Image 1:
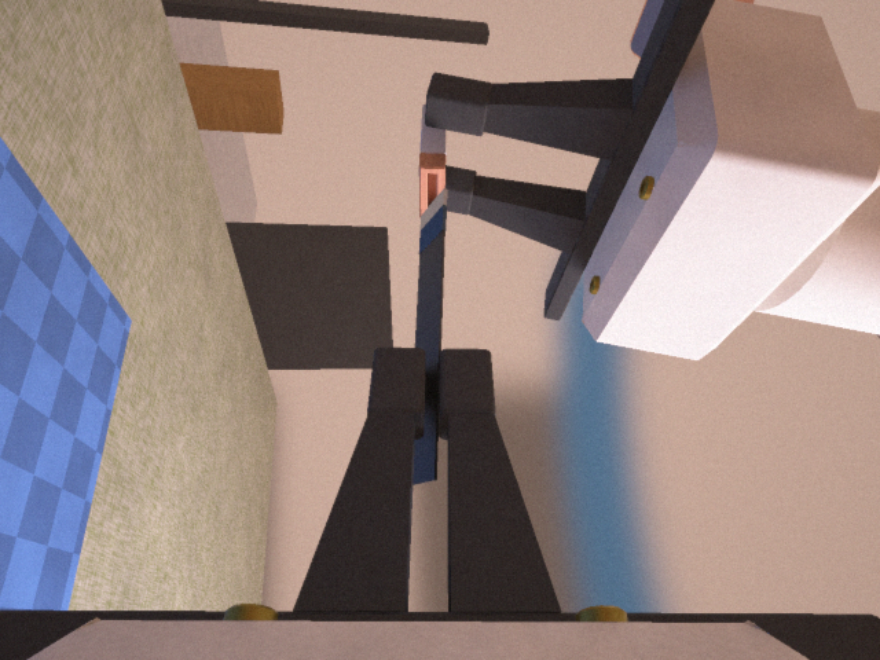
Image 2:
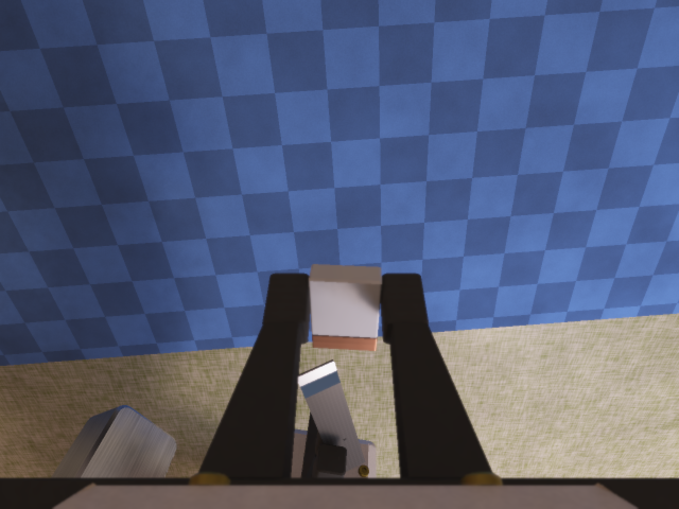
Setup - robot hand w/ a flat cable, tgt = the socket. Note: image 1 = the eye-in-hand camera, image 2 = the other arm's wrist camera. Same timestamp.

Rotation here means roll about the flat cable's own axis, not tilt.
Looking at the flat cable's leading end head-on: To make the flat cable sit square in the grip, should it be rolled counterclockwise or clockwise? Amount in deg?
25° clockwise
